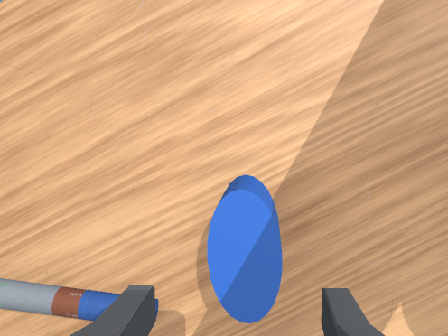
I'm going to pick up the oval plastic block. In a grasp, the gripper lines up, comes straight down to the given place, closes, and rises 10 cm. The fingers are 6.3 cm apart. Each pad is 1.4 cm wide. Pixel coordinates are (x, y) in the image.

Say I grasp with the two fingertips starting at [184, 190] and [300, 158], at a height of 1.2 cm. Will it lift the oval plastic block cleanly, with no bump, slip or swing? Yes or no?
No
